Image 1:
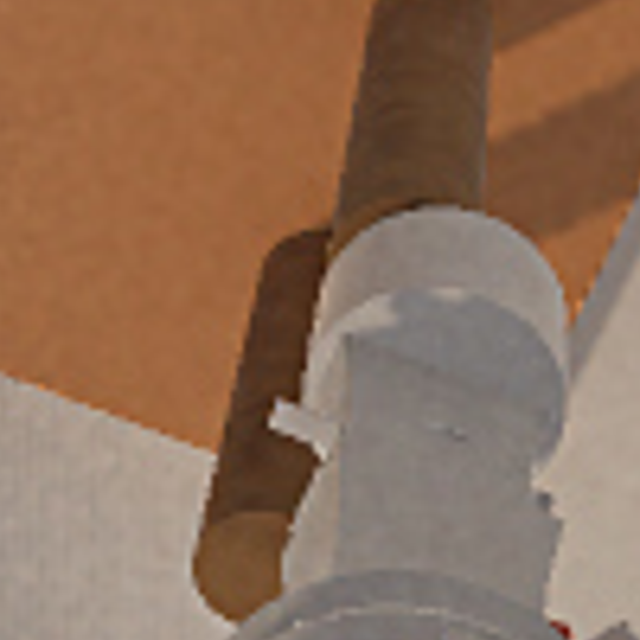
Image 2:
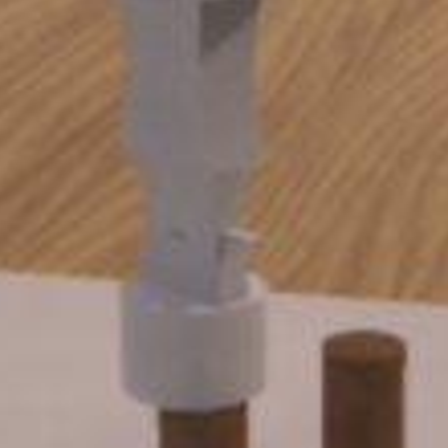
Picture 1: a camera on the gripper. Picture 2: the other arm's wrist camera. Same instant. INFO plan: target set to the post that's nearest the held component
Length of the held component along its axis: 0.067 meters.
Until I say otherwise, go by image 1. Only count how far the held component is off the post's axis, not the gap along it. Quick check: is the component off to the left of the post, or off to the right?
It's off to the right.

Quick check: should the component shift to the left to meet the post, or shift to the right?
It should shift to the left.

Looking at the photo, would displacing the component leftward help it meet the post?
Yes

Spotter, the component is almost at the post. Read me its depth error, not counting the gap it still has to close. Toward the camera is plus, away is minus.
-3.5 mm

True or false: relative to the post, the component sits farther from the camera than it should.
True

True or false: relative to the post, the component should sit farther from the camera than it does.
False
